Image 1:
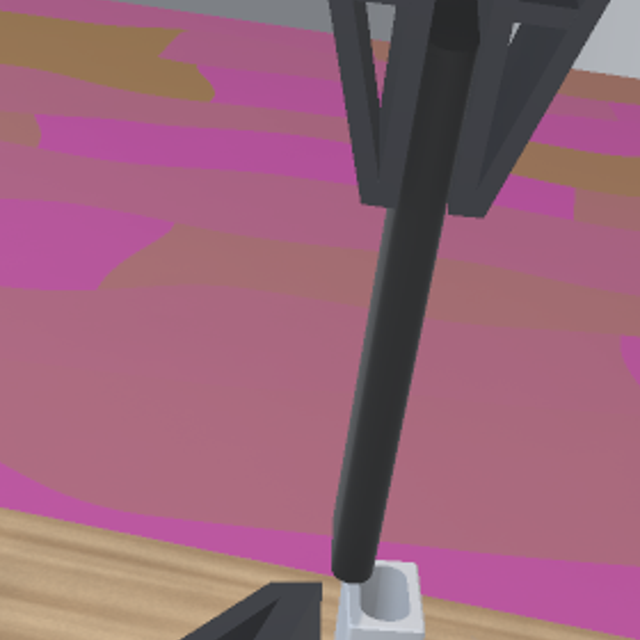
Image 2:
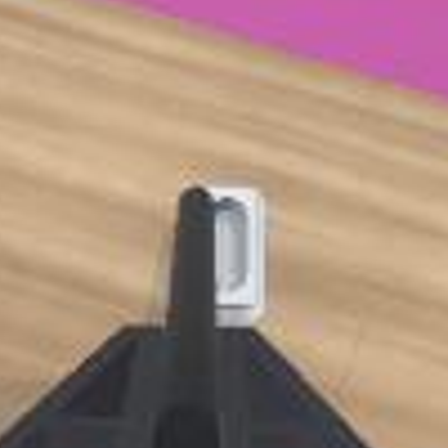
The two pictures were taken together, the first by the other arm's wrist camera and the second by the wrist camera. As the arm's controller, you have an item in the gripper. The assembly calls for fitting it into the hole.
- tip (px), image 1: (352, 543)
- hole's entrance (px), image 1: (384, 592)
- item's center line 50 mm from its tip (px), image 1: (400, 292)
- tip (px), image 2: (195, 231)
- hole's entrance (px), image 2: (226, 245)
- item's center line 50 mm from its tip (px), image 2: (191, 331)
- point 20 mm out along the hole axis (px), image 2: (229, 234)
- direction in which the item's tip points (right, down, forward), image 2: [0.02, -0.15, 0.99]
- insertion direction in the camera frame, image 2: [0.02, 0.21, 0.98]
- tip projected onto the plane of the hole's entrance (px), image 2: (195, 235)
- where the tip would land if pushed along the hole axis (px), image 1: (347, 584)

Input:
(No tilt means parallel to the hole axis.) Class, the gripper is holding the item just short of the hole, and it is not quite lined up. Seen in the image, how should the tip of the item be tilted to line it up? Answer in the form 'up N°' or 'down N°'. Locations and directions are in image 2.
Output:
down 20.8°

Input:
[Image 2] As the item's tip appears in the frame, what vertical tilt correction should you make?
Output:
Tip tilted down

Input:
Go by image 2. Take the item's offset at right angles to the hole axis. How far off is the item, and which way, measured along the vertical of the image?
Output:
2 mm toward the top

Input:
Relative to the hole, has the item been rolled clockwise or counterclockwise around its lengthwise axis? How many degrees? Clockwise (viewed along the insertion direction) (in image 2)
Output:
0.0 degrees

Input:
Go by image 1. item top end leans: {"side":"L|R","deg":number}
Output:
{"side":"R","deg":2.2}

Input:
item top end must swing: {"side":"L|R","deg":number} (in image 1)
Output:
{"side":"L","deg":2.2}
